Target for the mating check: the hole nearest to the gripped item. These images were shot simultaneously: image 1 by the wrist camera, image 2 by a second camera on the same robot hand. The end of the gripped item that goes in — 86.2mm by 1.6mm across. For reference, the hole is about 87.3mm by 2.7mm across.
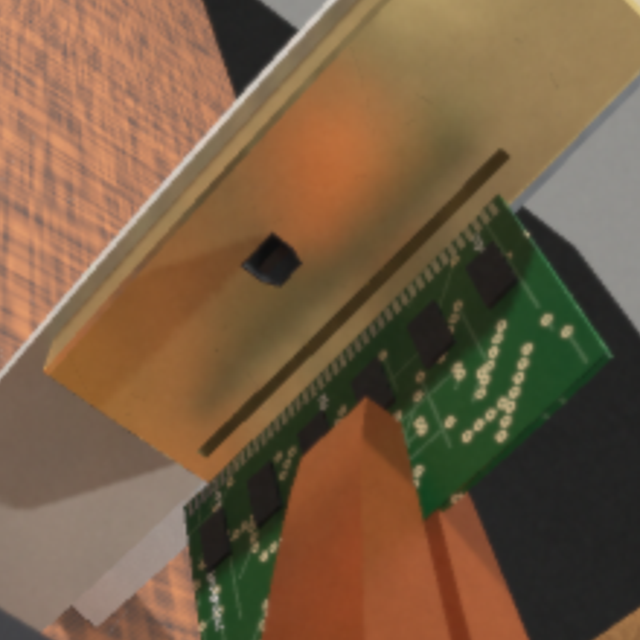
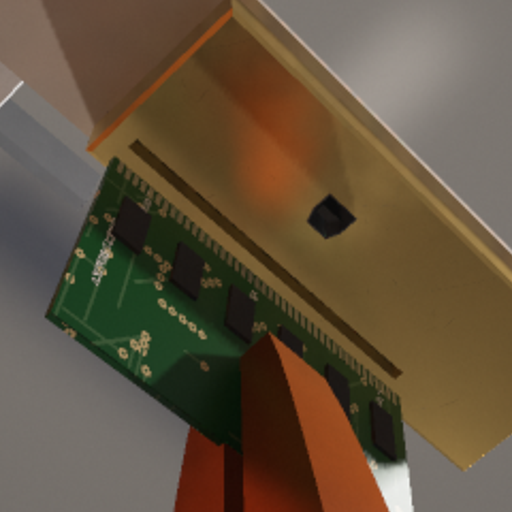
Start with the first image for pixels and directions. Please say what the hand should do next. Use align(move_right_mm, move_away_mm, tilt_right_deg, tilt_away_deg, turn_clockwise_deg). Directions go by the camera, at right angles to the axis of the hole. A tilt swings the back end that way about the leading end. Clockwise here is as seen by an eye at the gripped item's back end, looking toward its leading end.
align(3.1, -2.6, -7, -6, 0)
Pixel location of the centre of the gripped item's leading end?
[332, 365]
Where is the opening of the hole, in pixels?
[343, 315]
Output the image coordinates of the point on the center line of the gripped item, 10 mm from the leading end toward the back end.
[343, 400]
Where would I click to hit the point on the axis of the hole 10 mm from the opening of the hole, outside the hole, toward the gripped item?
[347, 342]
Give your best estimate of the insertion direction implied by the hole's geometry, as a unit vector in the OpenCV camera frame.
[-0.12, -0.33, 0.93]
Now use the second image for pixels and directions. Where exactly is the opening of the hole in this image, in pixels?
[274, 267]
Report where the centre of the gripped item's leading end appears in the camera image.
[265, 286]
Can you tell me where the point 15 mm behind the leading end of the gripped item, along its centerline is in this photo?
[261, 335]
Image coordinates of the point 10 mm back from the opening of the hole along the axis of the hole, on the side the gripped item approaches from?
[277, 291]
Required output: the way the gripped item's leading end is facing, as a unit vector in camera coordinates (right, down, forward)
[0.03, -0.45, 0.89]
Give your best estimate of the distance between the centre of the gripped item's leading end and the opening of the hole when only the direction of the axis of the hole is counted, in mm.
12.9 mm
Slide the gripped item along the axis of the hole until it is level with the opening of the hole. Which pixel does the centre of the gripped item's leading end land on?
[262, 255]
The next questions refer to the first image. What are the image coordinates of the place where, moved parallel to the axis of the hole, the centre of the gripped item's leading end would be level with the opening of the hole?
[328, 329]
